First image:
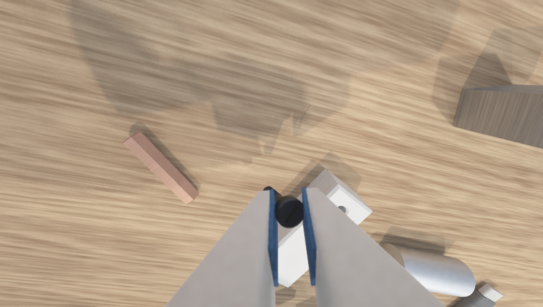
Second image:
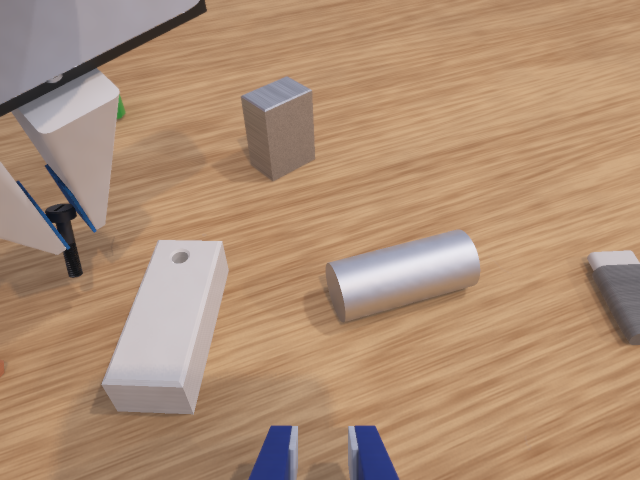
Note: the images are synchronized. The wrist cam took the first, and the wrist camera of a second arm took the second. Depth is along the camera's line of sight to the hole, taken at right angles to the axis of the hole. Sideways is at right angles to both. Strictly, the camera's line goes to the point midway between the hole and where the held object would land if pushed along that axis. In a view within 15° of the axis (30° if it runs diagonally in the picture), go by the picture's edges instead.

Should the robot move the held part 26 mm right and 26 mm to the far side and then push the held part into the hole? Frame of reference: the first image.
Not yet. Swing the held part's rear end 17 degrees left and 10 degrees to the far side, pivoting on its tip. Then make that move, and push it straight in.
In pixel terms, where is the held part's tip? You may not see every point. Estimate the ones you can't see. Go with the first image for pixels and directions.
(268, 191)
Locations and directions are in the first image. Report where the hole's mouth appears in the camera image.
(340, 212)
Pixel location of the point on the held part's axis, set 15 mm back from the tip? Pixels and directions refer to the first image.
(279, 202)
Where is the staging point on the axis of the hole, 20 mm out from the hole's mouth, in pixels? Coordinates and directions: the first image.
(362, 245)
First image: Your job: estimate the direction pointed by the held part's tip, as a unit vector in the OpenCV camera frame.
[-0.29, -0.08, 0.95]
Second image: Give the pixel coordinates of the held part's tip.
(75, 274)
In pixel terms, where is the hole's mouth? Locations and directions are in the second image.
(179, 256)
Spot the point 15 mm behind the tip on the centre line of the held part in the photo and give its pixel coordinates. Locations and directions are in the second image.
(66, 237)
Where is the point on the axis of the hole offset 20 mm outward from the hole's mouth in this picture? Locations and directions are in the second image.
(167, 216)
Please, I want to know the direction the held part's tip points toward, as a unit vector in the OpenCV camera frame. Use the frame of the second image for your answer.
[0.02, 0.91, 0.41]
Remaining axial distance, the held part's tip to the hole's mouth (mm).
1 mm
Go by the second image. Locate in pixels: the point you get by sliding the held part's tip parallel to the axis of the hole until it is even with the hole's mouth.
(76, 276)
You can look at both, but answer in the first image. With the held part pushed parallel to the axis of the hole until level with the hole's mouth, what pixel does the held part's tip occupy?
(267, 190)
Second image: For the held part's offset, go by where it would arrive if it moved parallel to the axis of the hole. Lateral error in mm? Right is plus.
-36 mm
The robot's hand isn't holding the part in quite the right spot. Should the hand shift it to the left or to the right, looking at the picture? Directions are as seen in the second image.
It should shift it to the right.
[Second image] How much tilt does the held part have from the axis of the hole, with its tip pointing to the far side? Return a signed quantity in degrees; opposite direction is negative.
-17
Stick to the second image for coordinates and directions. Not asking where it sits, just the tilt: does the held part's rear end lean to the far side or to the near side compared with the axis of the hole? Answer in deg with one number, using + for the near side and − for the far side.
-17
